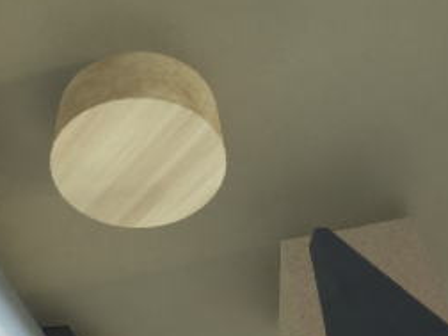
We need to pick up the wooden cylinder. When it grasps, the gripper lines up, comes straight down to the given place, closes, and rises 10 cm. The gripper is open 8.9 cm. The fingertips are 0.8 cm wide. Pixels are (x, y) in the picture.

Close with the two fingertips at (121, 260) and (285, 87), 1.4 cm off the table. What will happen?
It slips out as the fingers close.
